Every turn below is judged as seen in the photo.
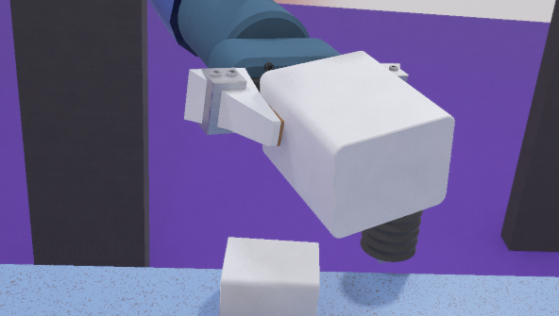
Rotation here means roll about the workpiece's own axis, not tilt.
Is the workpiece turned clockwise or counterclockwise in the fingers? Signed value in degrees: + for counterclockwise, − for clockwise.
11
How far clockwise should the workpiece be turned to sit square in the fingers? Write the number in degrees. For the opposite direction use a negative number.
11
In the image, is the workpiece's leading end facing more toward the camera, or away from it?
toward
